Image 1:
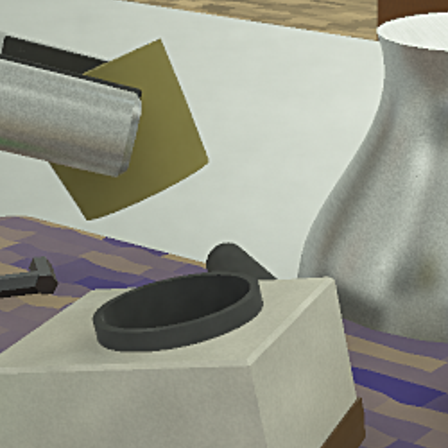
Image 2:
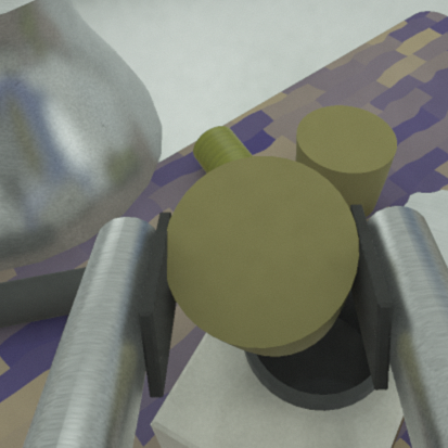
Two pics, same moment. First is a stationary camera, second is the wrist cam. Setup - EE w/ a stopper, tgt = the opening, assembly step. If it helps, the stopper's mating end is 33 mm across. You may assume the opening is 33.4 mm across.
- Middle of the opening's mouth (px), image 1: (176, 300)
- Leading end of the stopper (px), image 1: (148, 189)
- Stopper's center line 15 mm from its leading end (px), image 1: (116, 128)
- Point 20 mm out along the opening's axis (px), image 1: (156, 214)
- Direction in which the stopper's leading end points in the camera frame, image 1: [0.40, 0.87, 0.27]
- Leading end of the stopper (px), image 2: (273, 282)
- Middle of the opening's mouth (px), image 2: (318, 324)
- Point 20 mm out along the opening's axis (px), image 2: (322, 285)
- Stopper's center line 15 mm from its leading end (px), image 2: (267, 265)
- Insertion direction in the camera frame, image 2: [0.05, 0.65, 0.76]
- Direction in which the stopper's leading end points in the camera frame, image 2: [0.14, 0.44, 0.89]
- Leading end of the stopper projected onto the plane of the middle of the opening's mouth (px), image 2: (274, 328)
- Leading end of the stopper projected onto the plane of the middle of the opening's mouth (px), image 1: (170, 287)

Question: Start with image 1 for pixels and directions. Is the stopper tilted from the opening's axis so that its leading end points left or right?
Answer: Right

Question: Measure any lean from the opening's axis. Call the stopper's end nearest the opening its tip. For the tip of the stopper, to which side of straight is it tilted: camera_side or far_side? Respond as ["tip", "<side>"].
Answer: ["tip", "camera_side"]

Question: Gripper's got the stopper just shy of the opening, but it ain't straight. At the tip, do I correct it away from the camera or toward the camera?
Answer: Away

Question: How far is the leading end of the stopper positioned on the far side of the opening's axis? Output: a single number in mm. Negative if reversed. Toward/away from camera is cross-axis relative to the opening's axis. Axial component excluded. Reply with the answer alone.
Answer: +10.6

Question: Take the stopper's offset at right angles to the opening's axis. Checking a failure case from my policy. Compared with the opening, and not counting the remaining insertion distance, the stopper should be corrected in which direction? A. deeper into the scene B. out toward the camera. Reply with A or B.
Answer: B

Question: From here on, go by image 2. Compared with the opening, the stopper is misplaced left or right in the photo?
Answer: Left

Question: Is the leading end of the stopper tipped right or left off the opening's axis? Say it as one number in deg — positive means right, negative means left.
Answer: +4

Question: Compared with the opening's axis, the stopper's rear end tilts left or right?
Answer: Left
